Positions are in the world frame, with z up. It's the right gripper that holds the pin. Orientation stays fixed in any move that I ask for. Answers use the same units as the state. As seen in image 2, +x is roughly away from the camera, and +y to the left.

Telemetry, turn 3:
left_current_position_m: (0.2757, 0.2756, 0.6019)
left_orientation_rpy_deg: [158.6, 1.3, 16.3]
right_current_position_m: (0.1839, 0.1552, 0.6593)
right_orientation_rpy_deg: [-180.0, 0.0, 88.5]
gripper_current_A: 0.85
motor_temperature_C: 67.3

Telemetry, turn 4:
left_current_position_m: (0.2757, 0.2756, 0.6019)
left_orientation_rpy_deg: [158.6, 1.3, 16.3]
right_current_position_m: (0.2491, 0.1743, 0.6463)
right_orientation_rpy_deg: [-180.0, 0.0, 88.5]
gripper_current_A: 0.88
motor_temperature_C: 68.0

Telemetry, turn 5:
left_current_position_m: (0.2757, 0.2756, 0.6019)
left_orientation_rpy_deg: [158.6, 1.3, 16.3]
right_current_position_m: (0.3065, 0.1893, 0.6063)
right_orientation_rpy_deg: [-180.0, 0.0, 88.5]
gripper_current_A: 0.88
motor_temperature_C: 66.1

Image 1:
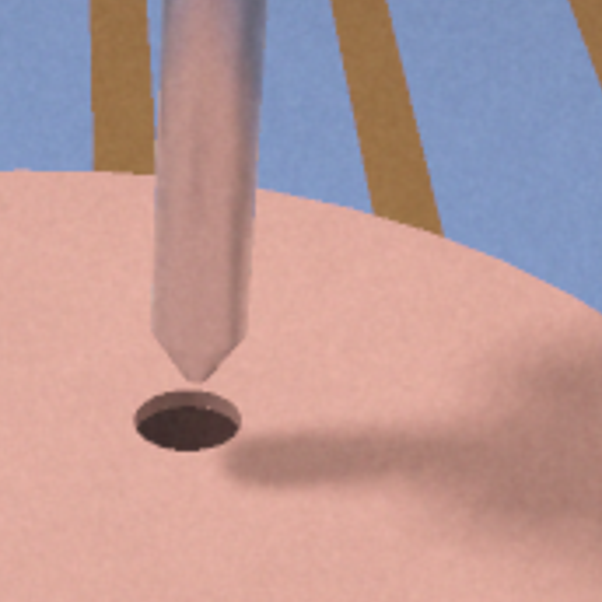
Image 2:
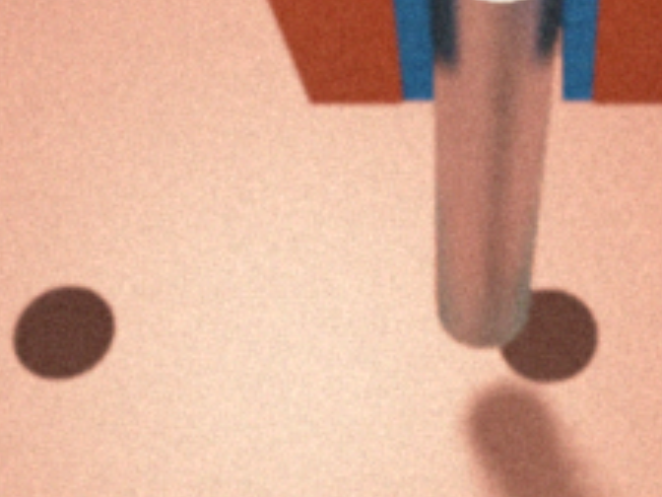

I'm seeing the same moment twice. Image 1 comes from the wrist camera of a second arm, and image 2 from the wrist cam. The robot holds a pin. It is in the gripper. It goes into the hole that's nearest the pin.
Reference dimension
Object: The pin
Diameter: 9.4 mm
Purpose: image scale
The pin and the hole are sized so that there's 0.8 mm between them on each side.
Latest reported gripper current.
0.88 A
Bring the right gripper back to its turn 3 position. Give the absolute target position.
(0.1839, 0.1552, 0.6593)
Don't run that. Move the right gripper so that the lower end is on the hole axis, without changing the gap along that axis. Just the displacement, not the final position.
(0.0032, -0.0070, 0.0000)
